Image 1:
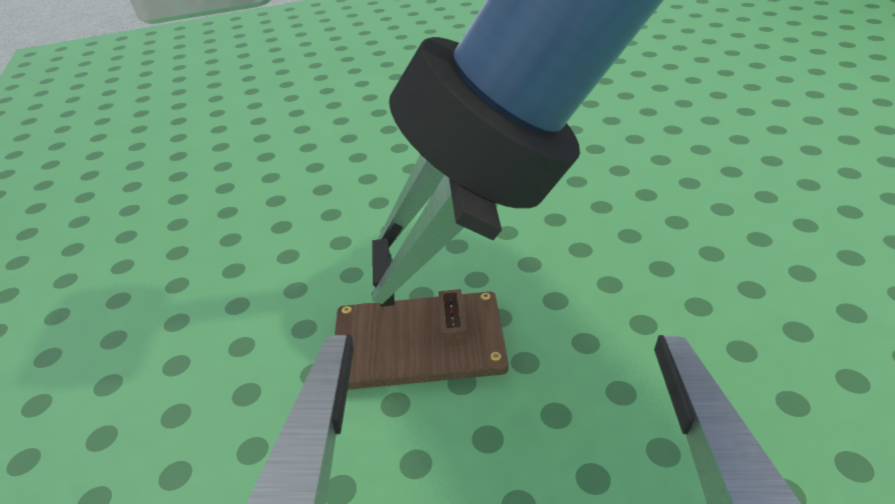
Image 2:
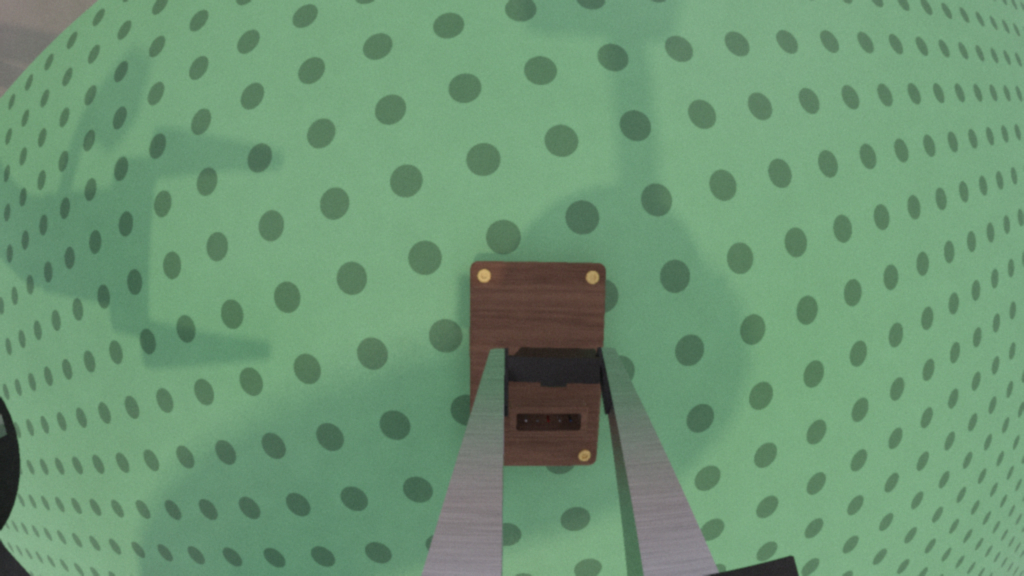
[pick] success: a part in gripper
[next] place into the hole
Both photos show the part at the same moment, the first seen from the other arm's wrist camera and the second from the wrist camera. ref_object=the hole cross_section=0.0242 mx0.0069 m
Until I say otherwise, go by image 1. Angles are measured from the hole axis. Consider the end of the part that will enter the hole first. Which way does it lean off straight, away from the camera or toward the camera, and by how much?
Away from the camera, 9.0°

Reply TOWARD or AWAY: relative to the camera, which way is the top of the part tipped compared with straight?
TOWARD

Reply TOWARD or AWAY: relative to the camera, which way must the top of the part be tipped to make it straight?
AWAY

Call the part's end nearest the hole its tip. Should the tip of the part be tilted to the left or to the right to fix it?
The tip should be tilted to the left.

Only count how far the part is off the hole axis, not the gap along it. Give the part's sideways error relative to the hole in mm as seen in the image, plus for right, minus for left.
-28.9 mm
